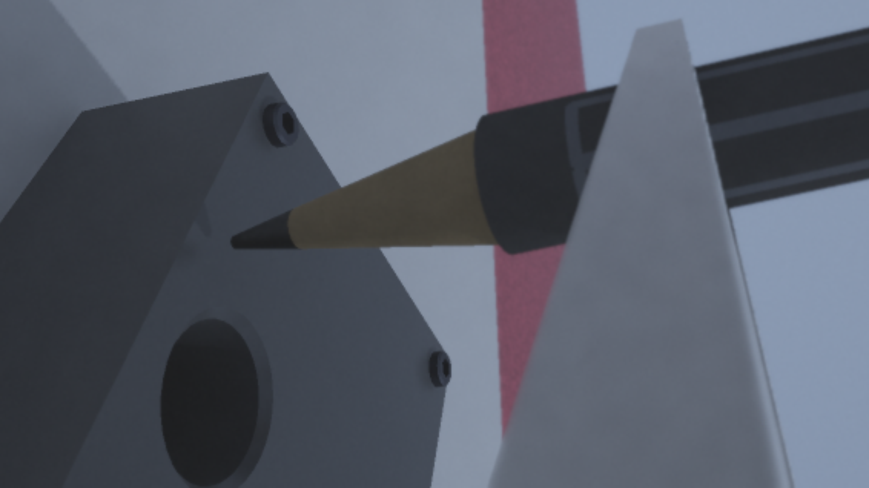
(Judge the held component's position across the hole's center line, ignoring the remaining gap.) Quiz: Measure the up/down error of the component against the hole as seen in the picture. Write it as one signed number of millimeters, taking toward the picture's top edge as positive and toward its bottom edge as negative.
+17.2 mm
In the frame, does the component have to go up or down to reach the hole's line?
It has to go down in the frame.
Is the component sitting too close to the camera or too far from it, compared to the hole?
Too far
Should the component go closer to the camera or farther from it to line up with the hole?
Closer
